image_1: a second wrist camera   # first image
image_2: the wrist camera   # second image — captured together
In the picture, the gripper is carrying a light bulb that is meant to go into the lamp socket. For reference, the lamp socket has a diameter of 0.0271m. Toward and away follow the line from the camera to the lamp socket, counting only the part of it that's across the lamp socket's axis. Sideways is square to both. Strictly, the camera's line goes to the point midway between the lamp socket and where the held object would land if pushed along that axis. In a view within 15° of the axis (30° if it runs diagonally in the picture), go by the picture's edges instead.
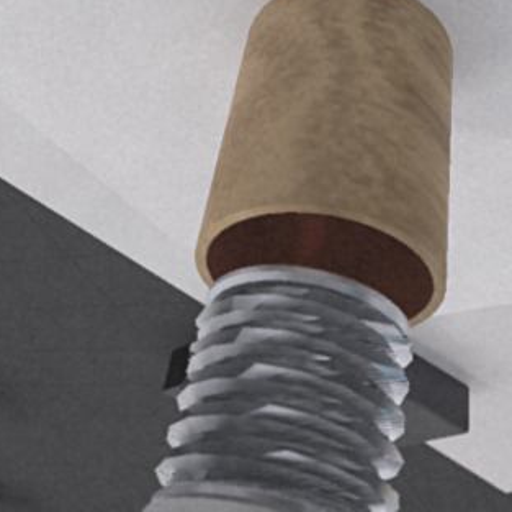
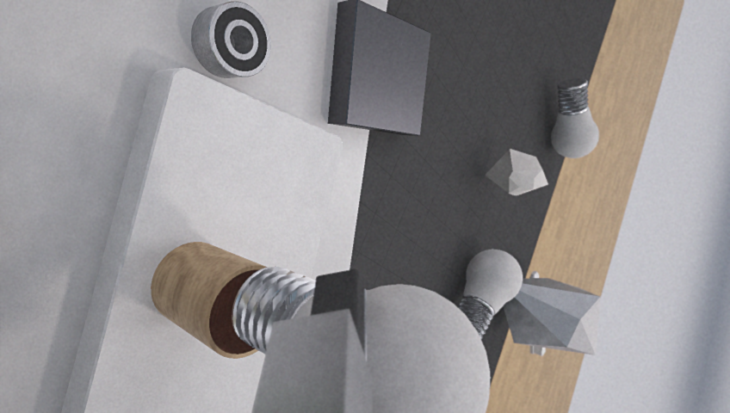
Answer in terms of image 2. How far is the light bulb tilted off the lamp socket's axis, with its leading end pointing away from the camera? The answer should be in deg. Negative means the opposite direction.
-2
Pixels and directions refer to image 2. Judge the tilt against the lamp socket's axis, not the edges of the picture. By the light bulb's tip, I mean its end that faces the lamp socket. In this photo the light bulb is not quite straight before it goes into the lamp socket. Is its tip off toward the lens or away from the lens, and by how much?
Toward the lens, 2°
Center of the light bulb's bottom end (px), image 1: [307, 316]
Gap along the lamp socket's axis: 3 mm
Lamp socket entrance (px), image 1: [317, 278]
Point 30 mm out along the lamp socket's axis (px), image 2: [311, 345]
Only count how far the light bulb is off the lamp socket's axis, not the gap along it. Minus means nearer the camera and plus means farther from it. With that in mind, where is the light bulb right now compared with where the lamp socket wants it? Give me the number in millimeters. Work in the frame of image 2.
+2 mm
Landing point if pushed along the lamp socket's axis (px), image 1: [310, 296]
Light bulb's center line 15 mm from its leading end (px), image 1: [285, 438]
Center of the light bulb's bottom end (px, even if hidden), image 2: [264, 304]
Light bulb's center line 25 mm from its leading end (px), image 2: [319, 331]
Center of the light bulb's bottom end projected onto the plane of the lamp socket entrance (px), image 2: [259, 301]
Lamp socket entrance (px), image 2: [249, 311]
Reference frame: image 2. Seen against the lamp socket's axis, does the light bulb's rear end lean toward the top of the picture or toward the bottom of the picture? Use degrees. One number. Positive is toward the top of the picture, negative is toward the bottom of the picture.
0
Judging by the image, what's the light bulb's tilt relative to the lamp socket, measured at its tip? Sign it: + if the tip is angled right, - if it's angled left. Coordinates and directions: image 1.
2°
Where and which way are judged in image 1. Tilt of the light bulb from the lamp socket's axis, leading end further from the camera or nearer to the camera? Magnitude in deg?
0°
